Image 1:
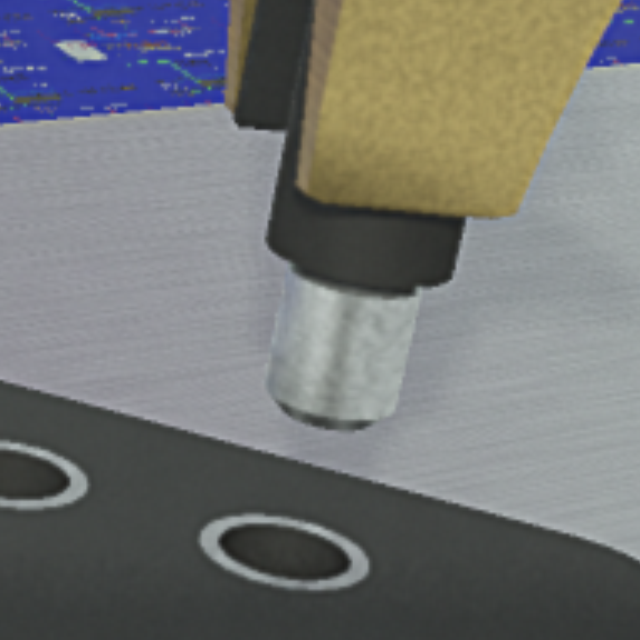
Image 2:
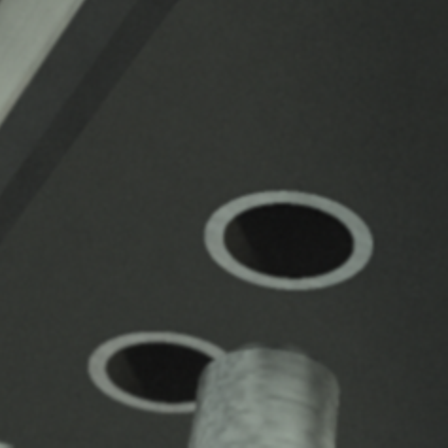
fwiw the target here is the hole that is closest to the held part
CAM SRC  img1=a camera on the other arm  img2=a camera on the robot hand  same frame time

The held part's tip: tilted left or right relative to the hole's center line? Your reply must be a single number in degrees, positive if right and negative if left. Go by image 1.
-0.5
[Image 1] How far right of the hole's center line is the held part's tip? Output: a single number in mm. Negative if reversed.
+1.1
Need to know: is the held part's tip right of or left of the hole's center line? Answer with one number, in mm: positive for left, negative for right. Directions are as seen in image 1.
-1.1
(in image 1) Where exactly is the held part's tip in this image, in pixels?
x=325, y=412
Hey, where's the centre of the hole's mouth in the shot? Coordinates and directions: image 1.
x=284, y=551
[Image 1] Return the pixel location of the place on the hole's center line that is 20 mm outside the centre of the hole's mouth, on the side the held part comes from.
x=328, y=335
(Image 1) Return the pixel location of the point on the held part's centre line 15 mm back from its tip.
x=361, y=244
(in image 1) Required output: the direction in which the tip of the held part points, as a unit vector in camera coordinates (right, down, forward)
[-0.16, 0.89, 0.43]
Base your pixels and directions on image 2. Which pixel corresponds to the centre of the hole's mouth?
x=288, y=241
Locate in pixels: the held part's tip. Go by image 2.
x=271, y=368
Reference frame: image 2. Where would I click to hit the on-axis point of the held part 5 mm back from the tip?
x=264, y=424
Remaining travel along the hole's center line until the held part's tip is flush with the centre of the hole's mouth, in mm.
13.1 mm
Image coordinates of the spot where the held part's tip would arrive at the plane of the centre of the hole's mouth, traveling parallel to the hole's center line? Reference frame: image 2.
x=288, y=233
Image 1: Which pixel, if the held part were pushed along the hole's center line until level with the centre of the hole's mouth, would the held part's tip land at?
x=297, y=552
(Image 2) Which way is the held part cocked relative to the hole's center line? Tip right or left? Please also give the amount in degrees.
Right, 0.2°
